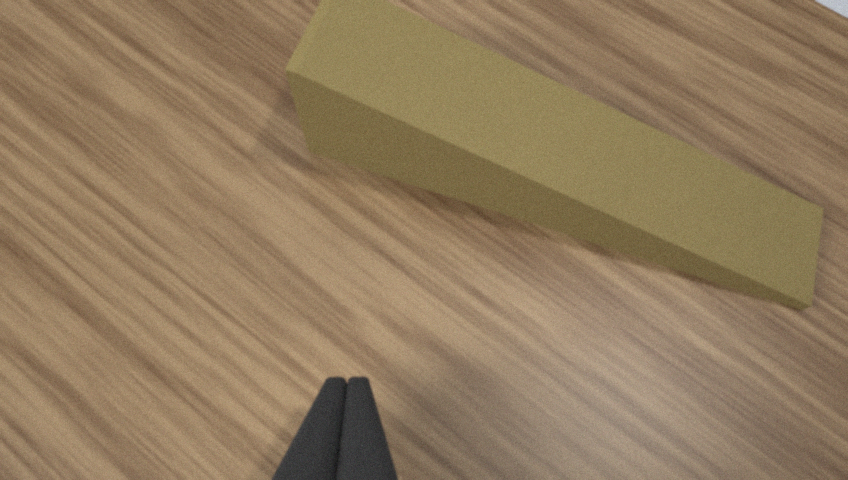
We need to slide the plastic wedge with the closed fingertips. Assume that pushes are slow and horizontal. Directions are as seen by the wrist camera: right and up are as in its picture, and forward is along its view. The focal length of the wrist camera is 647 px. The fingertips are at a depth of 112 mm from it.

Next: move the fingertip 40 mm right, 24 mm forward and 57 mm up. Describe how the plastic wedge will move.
It slides, and turns counterclockwise by about 30° (seen from above).
